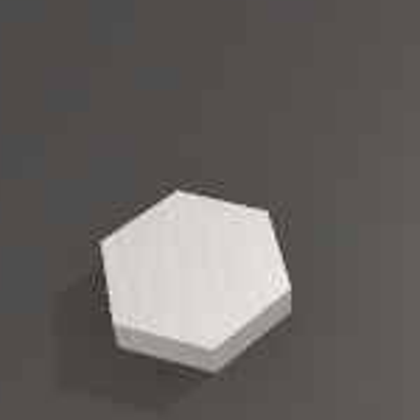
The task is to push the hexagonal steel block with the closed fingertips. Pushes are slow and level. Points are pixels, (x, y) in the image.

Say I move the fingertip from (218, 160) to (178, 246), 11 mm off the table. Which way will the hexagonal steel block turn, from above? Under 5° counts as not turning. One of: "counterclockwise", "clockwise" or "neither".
counterclockwise
